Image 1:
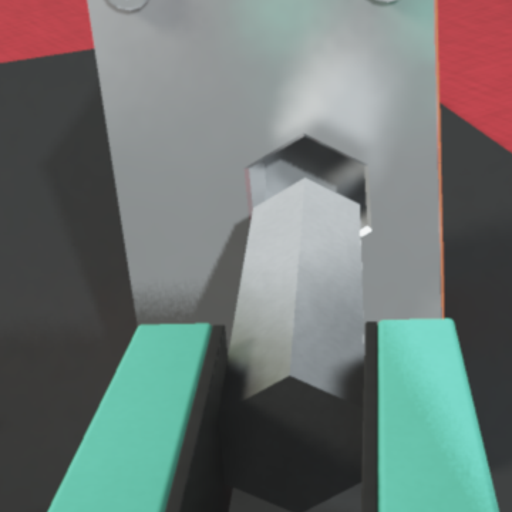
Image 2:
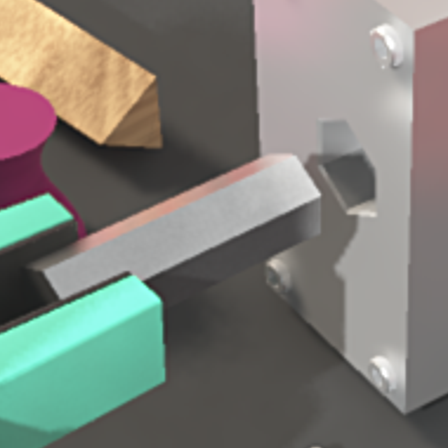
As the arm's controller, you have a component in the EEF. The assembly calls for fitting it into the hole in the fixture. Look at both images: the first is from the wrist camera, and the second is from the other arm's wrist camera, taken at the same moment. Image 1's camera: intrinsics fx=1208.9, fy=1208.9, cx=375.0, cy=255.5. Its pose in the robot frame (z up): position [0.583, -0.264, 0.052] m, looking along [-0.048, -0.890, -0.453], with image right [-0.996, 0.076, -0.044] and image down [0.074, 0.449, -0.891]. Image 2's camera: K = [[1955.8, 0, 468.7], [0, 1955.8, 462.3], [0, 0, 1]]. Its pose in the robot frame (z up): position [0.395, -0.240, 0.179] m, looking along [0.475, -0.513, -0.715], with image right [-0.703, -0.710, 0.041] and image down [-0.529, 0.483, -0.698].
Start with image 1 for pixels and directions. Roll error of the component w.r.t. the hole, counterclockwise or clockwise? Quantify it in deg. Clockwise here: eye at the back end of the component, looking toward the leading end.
clockwise, 1°
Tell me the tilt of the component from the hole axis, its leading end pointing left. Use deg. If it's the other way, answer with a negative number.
3
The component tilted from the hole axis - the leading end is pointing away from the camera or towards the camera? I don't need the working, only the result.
away
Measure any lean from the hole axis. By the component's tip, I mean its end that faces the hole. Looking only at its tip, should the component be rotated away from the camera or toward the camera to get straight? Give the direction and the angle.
Toward the camera, 2°
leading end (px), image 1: [308, 234]
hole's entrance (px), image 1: [308, 199]
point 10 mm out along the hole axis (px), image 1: [301, 232]
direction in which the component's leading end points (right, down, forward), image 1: [-0.02, -0.43, 0.90]
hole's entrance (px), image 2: [345, 167]
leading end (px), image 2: [294, 193]
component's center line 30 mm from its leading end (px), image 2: [137, 267]
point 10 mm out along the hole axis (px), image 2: [294, 189]
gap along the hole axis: 0.0105 m
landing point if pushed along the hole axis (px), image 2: [349, 170]
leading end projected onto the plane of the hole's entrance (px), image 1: [315, 199]
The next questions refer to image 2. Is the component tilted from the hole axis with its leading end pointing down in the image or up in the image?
up
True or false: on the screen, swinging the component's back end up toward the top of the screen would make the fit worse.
False
